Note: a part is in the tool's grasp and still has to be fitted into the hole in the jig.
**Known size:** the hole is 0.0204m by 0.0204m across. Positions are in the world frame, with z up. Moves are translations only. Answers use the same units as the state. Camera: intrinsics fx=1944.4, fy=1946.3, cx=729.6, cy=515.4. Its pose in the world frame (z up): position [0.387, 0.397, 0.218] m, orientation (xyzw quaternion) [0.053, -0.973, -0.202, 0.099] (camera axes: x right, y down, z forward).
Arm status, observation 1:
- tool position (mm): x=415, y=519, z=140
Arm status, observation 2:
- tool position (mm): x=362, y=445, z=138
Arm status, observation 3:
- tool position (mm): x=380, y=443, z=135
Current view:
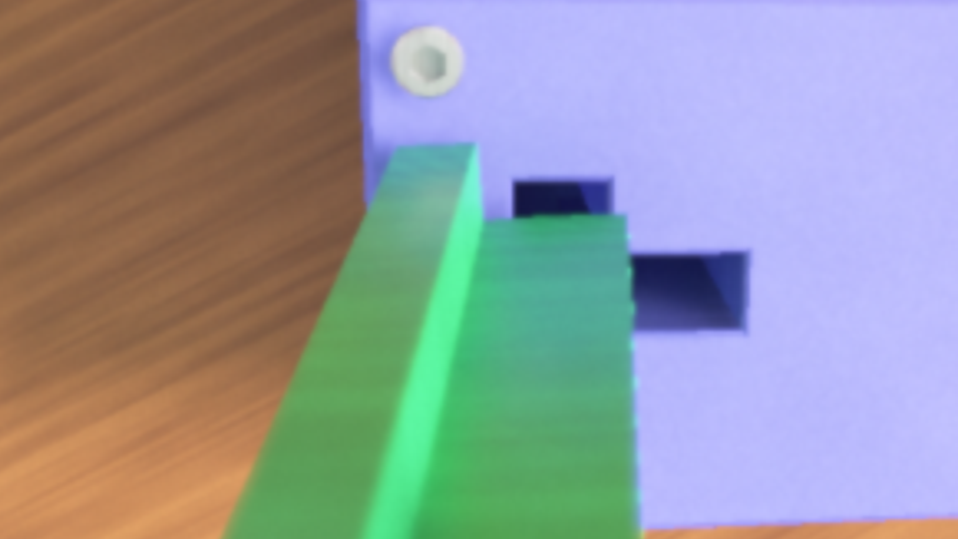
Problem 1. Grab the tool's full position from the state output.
x=380, y=443, z=135

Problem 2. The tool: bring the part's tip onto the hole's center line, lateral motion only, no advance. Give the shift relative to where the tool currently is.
x=-10, y=4, z=0
